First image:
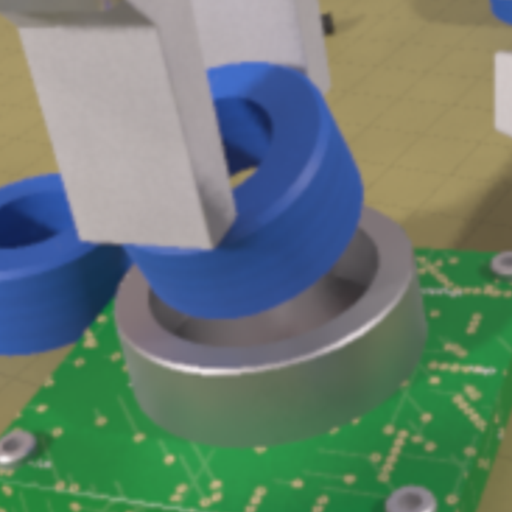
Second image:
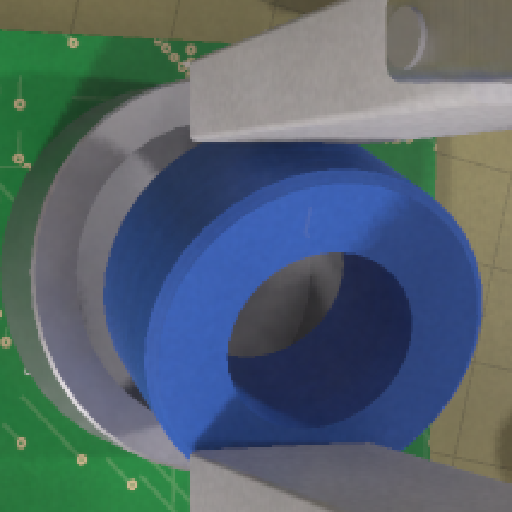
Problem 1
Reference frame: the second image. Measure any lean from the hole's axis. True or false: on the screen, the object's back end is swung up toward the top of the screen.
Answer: False
